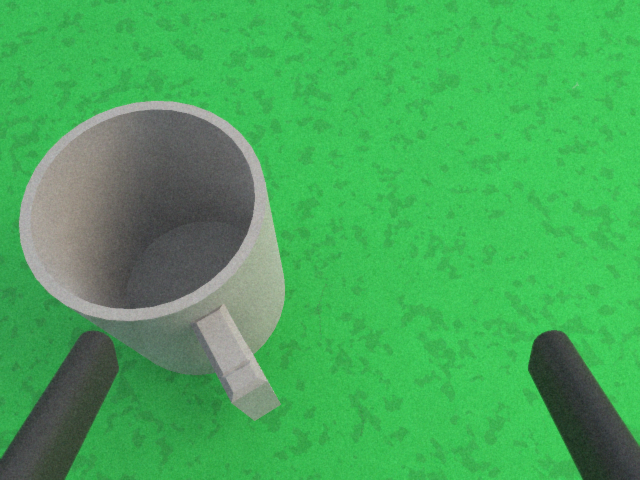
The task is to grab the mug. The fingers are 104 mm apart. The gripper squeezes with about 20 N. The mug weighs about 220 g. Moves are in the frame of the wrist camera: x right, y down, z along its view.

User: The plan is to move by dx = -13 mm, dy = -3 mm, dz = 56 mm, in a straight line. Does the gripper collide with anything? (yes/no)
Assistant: yes

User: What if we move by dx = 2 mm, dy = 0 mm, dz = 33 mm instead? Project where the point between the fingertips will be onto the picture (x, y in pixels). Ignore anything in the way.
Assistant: (330, 333)

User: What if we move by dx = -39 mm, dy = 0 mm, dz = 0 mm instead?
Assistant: (169, 355)
